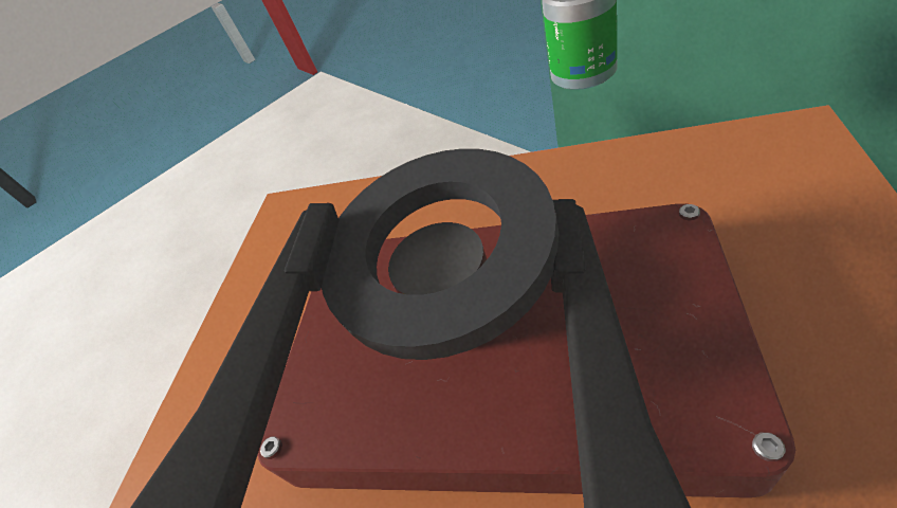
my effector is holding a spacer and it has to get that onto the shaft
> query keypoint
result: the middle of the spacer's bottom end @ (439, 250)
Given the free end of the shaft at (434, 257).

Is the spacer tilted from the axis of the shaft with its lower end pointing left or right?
right
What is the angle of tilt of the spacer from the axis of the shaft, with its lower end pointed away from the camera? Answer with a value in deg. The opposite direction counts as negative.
3
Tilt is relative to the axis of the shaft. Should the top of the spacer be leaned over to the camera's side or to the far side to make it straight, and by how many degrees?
To the far side, 3 degrees.
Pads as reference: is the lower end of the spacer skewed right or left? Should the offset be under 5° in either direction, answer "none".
right
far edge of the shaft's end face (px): (422, 227)
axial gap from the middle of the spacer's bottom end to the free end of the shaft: 3 mm
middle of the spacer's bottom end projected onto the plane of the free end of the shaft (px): (442, 257)
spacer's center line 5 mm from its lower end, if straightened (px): (434, 237)
